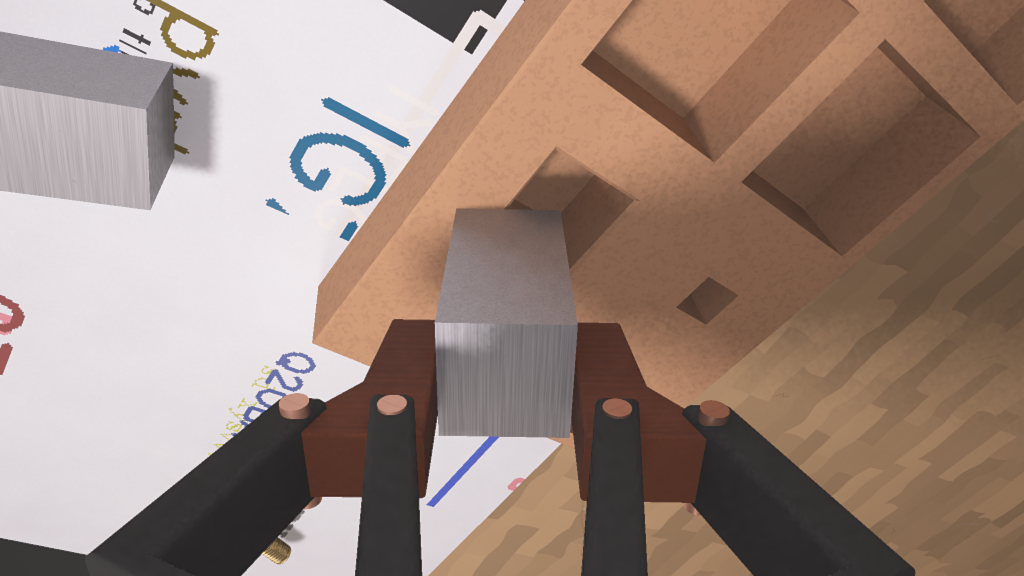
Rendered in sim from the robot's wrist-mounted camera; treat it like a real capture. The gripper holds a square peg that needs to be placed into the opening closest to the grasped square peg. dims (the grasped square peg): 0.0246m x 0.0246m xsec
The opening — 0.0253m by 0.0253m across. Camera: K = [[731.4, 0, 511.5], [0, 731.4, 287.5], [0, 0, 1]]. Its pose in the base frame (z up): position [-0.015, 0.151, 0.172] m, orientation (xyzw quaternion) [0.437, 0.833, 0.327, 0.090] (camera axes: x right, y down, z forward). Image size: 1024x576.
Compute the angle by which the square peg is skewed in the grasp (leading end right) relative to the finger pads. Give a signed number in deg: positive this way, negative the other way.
0

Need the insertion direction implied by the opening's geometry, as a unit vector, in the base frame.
[0.00, 0.00, -1.00]

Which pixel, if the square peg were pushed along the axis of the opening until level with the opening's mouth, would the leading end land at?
[505, 246]

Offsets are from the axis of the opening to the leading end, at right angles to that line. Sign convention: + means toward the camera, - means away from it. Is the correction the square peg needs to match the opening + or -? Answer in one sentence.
The correction is +.

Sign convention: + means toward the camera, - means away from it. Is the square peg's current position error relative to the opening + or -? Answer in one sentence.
The error is -.

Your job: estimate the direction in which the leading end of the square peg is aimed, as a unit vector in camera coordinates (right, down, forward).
[0.00, -0.47, 0.88]

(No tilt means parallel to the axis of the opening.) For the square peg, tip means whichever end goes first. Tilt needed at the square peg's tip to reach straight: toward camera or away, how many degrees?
Toward, 13°

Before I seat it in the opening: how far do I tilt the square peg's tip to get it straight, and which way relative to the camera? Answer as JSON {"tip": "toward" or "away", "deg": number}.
{"tip": "toward", "deg": 13}

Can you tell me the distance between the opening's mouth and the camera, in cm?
18.0 cm

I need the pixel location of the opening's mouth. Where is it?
[563, 215]

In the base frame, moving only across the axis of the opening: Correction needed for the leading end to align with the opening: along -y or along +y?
+y

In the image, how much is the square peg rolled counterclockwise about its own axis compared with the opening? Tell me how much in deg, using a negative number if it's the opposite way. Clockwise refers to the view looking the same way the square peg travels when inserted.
35

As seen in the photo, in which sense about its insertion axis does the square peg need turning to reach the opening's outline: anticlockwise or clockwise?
clockwise

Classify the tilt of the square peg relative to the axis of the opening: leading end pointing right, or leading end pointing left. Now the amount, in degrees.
Right, 5°

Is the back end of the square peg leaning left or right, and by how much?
Left, 5°

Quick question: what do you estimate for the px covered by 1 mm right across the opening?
4.1

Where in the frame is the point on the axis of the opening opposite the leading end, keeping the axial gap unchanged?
[567, 225]

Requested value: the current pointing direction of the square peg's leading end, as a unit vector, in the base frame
[0.07, 0.23, -0.97]

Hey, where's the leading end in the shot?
[507, 256]

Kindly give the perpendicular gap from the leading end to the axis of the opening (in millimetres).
16.4 mm
